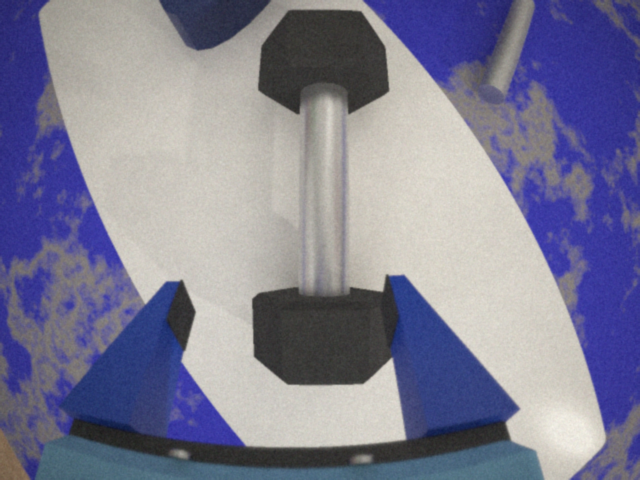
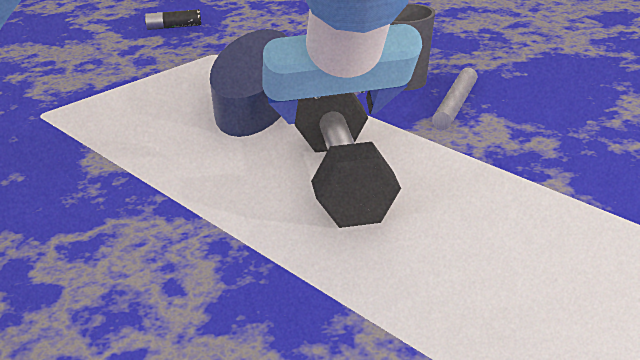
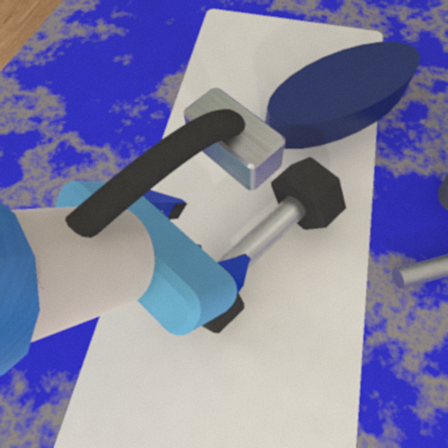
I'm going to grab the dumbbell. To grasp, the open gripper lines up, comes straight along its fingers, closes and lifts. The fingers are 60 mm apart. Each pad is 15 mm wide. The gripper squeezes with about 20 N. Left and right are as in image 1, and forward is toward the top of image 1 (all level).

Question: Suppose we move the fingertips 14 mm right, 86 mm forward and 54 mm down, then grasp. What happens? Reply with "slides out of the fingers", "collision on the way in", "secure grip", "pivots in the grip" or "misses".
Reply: pivots in the grip

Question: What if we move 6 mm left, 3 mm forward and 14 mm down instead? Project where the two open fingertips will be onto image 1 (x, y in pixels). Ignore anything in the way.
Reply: (189, 282) and (357, 278)

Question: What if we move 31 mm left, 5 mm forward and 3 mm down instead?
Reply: (115, 277) and (281, 276)

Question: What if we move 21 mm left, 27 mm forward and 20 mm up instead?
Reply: (98, 203) and (311, 188)

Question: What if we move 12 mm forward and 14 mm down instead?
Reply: (204, 256) and (374, 250)
